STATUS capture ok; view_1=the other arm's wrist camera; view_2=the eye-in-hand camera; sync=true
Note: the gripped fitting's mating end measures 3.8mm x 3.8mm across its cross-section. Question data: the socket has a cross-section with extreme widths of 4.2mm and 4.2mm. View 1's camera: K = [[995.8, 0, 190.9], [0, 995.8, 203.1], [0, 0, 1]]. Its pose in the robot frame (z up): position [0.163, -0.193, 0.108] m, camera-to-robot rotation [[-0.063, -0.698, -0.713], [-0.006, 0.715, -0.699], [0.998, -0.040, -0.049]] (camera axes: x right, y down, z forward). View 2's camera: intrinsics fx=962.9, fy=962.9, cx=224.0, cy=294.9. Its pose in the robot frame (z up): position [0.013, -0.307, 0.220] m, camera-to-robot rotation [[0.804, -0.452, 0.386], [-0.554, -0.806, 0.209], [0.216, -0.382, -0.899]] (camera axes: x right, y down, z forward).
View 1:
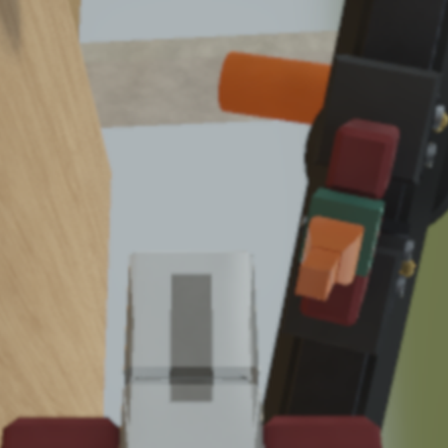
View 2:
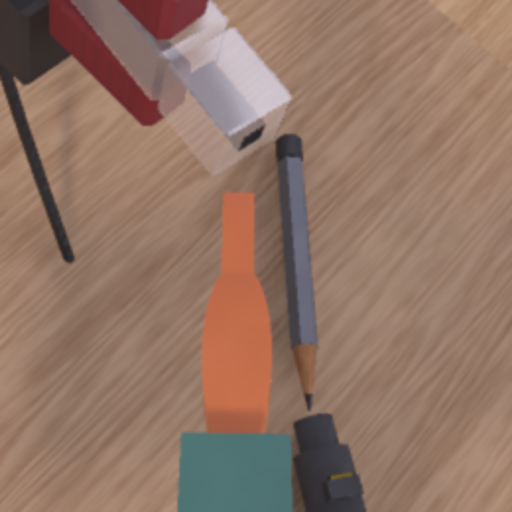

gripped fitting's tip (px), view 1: [312, 283]
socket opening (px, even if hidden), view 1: [191, 286]
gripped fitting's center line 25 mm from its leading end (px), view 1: [333, 247]
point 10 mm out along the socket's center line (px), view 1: [191, 213]
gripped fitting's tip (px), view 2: [238, 202]
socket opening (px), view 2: [252, 138]
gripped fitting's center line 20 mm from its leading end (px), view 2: [236, 338]
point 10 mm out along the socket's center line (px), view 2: [294, 189]
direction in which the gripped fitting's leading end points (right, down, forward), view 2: [0.02, -0.82, 0.57]
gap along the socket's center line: 11.3 mm
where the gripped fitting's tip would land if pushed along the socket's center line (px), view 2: [184, 134]
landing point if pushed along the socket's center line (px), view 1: [320, 361]
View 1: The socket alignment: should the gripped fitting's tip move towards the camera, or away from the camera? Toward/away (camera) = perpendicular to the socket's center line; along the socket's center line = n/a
towards
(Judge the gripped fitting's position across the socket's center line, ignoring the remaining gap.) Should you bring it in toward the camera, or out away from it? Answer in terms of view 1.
In toward the camera
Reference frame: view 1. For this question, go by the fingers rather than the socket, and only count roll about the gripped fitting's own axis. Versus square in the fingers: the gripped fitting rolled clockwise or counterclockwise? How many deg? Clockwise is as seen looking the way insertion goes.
0.0 degrees
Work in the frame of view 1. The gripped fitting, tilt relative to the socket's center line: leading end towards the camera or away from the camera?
towards
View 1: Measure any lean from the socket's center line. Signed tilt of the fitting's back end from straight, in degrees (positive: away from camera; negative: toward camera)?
+42.2°
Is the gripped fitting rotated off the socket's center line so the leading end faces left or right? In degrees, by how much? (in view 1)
10.7 degrees left
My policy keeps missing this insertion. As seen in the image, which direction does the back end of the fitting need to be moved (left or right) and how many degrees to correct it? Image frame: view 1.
Left, 10.7 degrees
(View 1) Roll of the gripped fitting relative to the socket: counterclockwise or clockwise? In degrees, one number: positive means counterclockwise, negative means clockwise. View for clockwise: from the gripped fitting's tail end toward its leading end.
+5.2
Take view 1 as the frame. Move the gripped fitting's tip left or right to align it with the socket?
left
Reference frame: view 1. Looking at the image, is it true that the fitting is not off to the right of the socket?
No
